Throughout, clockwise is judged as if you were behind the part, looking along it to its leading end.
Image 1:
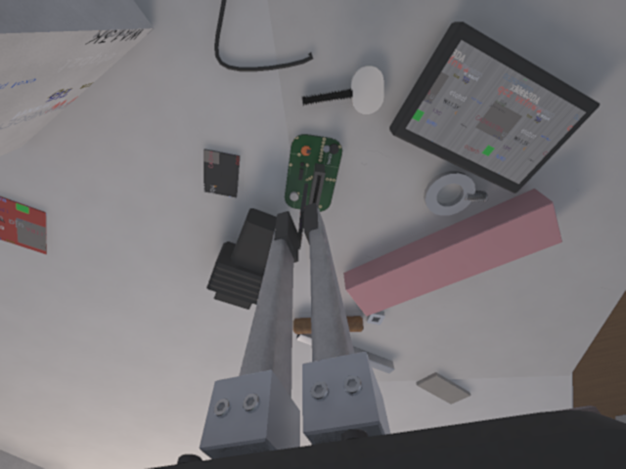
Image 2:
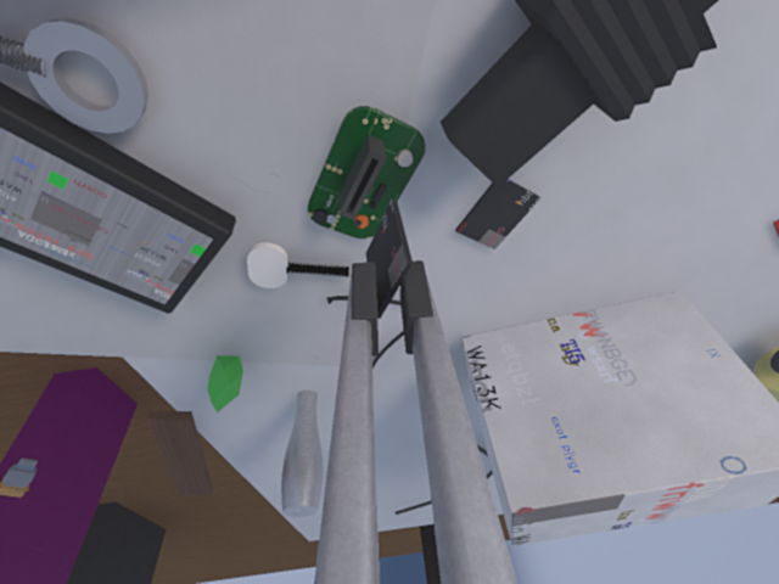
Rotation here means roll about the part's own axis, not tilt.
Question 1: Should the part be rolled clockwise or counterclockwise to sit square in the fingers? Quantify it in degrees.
23° counterclockwise
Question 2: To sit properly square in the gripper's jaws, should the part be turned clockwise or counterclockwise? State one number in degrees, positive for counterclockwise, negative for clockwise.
23
